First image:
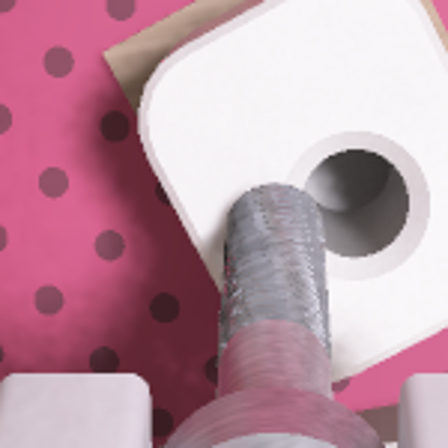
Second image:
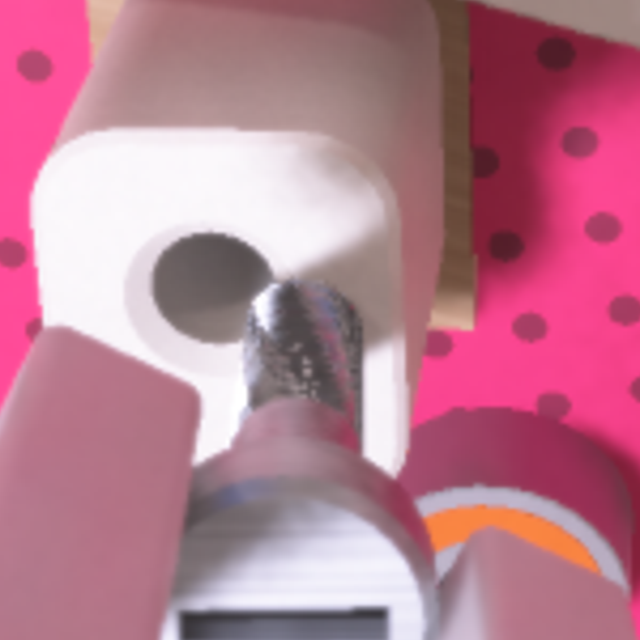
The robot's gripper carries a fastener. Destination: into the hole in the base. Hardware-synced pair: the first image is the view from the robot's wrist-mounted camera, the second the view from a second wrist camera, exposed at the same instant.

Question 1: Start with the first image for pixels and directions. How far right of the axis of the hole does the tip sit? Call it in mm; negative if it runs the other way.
-8.1

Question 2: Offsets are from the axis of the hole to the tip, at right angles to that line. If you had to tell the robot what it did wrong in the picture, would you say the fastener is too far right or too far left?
I'd say it's too far left.

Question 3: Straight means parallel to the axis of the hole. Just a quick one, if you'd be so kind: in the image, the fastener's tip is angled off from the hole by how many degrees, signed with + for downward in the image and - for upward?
-14°

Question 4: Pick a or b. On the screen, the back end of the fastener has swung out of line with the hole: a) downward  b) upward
a

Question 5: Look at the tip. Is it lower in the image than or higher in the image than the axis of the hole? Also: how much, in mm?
1.9 mm lower

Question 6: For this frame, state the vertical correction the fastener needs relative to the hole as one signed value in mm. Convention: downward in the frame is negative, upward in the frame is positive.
+1.9 mm
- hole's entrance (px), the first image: (355, 206)
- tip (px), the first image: (274, 227)
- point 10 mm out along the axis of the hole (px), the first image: (359, 220)
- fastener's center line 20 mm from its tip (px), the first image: (274, 311)
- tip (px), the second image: (304, 333)
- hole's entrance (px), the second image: (210, 300)
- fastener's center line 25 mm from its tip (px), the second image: (297, 428)
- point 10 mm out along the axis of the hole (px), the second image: (191, 359)
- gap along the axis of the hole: 1.5 mm
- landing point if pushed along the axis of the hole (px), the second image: (306, 324)
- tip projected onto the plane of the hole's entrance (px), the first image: (274, 225)

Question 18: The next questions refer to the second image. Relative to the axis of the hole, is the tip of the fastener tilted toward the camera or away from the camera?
away

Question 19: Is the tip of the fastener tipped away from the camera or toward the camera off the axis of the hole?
away
